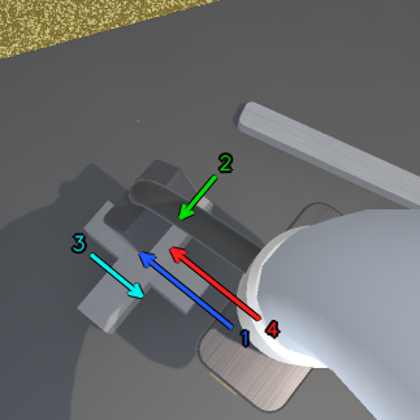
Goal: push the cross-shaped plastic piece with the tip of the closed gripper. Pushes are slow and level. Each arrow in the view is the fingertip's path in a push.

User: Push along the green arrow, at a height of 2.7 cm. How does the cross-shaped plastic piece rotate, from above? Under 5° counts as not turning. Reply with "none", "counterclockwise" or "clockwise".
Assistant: none
